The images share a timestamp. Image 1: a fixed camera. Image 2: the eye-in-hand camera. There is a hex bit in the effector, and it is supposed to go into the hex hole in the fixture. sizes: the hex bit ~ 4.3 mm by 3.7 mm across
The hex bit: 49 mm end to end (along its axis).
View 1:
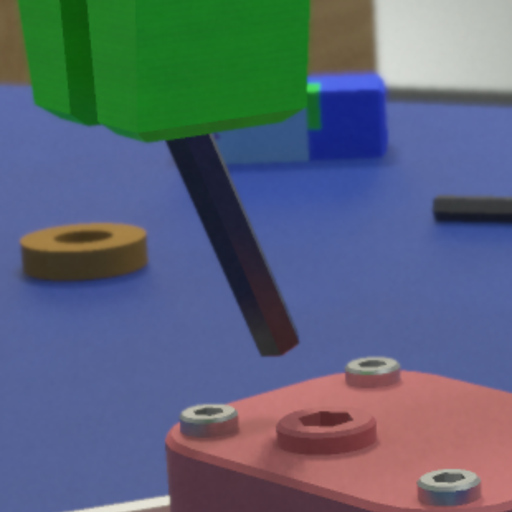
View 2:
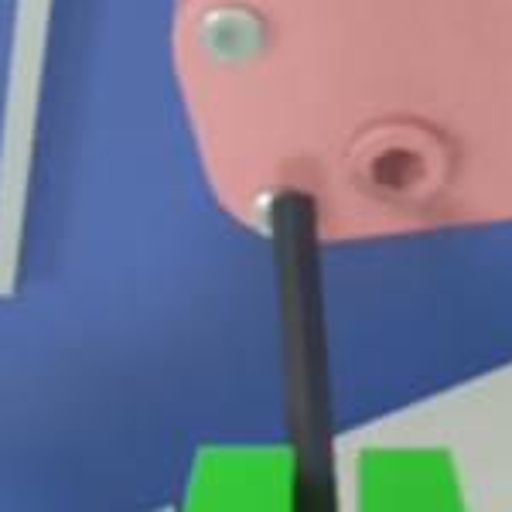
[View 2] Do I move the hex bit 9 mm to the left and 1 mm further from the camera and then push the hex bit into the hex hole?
Not yet. That move goes the wrong way. Swing the hex bit's back end 4 degrees to the left and 23 degrees nearer to the camera, pivoting on its leading end. Twist it 10 degrees anticlockwise, as seen from its back end. Move the hex bit 9 mm to the right and 1 mm further from the camera. Then guide it straight in.
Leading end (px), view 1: (280, 346)
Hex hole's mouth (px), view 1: (325, 419)
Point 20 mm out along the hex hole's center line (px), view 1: (313, 198)
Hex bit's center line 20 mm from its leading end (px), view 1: (199, 161)
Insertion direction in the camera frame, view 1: [0.03, 0.96, 0.27]
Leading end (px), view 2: (292, 199)
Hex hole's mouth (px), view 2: (398, 168)
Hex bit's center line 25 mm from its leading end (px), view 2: (313, 493)
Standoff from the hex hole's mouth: 5 mm
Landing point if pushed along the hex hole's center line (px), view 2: (292, 160)
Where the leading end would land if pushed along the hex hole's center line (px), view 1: (283, 396)
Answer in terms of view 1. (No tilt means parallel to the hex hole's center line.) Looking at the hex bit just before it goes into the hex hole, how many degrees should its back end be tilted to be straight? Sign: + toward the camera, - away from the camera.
-16°
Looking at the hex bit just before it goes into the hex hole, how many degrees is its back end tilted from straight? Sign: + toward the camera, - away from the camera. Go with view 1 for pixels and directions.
+16°
